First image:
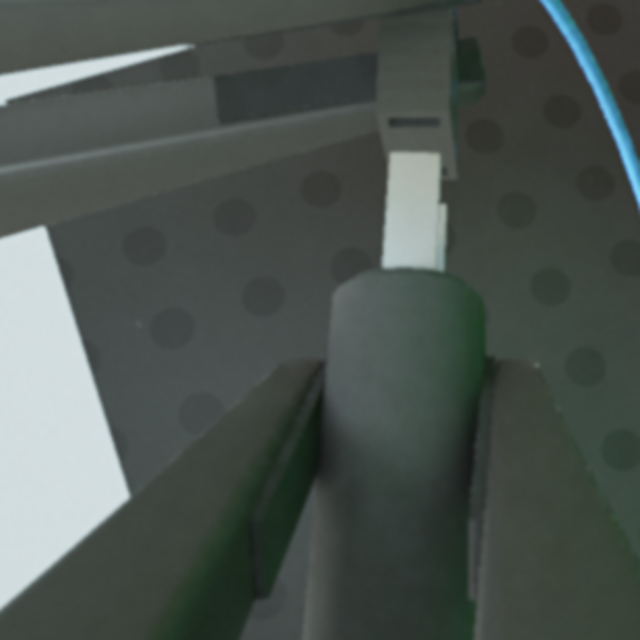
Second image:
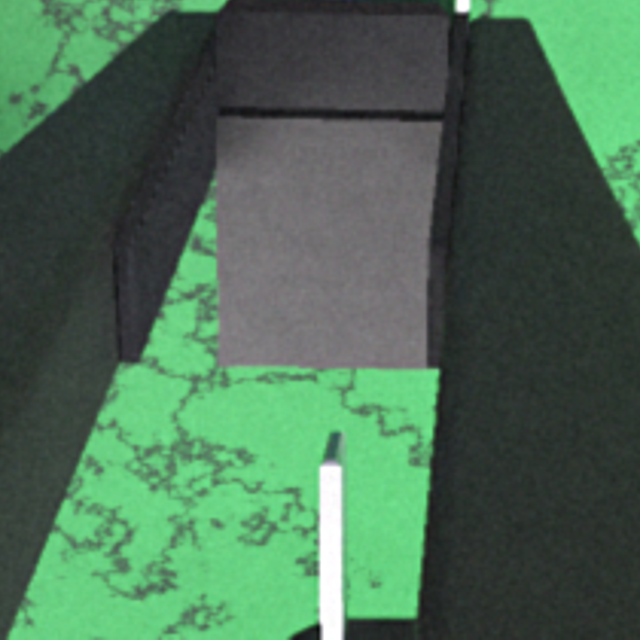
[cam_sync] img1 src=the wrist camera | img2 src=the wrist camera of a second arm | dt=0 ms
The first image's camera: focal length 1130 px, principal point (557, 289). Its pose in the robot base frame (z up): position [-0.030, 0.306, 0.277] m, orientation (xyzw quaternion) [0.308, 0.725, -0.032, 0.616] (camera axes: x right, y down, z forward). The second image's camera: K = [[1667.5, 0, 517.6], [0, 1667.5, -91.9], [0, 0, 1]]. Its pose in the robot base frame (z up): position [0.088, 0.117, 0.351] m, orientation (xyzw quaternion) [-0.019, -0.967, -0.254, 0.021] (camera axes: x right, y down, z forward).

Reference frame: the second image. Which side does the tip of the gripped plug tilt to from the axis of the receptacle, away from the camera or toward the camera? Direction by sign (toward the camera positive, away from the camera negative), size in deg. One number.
-1.5

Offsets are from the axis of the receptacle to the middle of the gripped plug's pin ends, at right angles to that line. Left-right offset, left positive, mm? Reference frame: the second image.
-6.1 mm

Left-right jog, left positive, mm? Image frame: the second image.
6.1 mm

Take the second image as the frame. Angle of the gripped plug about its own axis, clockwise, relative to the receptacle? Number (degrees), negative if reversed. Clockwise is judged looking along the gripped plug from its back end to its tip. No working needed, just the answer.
+0.7

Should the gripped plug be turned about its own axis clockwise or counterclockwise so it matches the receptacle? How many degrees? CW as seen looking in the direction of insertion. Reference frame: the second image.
0.7° counterclockwise

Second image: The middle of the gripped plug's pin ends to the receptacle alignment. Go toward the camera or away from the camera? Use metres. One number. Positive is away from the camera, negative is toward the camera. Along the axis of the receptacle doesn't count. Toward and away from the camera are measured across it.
-0.0004

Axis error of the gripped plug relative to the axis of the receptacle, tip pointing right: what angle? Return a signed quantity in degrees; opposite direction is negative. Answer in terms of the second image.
-0.8

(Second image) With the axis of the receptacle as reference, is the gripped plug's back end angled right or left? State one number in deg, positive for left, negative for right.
-0.8

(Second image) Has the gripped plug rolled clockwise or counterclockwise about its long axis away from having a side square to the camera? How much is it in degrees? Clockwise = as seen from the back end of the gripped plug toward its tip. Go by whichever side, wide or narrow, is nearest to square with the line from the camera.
3.1° counterclockwise
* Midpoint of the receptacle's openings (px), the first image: (418, 147)
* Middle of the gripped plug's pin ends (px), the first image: (419, 180)
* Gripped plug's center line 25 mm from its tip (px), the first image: (410, 353)
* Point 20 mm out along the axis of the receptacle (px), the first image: (416, 275)
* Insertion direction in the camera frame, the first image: [-0.03, -0.90, 0.43]
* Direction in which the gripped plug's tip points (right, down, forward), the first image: [-0.01, -0.90, 0.44]
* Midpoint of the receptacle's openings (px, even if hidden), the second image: (337, 344)
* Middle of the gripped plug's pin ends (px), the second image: (411, 445)
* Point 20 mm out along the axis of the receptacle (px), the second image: (336, 575)
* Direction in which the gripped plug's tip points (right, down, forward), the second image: [0.00, -0.99, -0.11]
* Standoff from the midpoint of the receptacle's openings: 0.0089 m
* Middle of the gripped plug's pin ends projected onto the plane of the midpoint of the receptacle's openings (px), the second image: (412, 341)
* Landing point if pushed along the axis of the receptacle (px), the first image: (421, 123)

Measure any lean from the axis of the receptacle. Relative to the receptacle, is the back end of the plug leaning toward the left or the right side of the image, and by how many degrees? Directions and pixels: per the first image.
Toward the left side, 1.6 degrees
